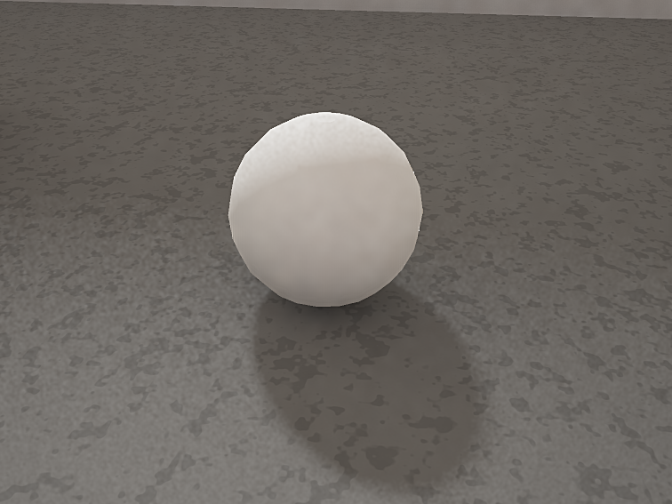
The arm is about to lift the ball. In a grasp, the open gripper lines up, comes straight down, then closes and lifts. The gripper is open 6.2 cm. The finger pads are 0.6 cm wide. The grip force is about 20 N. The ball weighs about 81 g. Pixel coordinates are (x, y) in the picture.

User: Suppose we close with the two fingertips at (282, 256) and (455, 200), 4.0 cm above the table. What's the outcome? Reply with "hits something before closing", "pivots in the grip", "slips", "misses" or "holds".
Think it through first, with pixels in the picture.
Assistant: Way in: clear.
The fingers overlap it by 1.1 cm from their tips.
They meet a corner or a slope.
That's too steep for friction to hold.
Answer: slips
